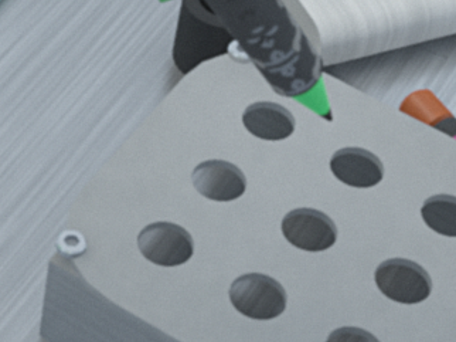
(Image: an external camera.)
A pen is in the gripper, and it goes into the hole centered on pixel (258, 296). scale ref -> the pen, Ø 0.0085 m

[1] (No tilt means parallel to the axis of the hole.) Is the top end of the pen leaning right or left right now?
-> Left
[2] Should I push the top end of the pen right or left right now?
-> Right
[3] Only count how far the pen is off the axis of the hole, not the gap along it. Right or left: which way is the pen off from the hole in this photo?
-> It's off to the right.
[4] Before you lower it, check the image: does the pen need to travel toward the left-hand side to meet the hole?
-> Yes
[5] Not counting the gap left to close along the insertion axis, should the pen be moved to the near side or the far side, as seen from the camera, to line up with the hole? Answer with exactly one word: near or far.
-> near
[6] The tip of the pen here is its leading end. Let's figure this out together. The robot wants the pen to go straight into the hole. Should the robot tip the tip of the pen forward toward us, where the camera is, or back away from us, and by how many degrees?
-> Forward toward us, 19 degrees.
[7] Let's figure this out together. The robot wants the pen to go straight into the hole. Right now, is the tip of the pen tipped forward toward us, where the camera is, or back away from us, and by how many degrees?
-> Back away from us, 19 degrees.
